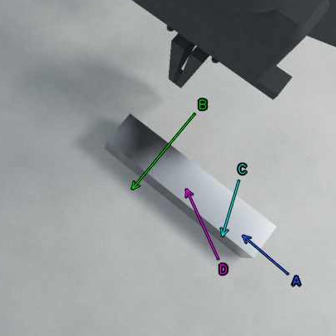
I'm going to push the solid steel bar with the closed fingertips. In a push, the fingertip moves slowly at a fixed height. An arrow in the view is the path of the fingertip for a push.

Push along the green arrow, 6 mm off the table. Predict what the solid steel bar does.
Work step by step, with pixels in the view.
The push goes from (194, 113) to (132, 188).
In the view, it goes mostly down.
The center of mass is at (184, 185).
The push's line passes left of the center of mass.
Pushing down, left of the center of mass, turns it counterclockwise.
Answer: It slides, and turns counterclockwise by about 35° (seen from above).
